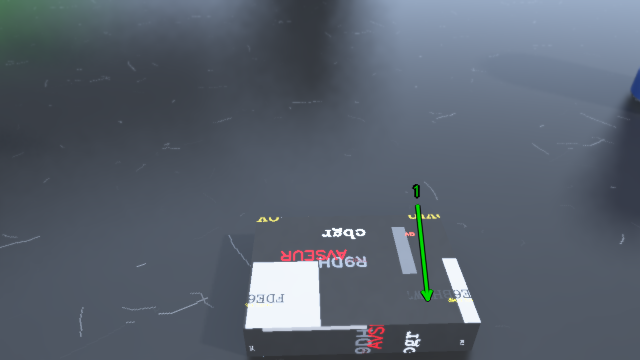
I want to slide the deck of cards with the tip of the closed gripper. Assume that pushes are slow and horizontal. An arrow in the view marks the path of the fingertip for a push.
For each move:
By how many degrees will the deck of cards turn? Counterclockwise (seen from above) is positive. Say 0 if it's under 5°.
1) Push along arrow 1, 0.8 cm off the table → -43
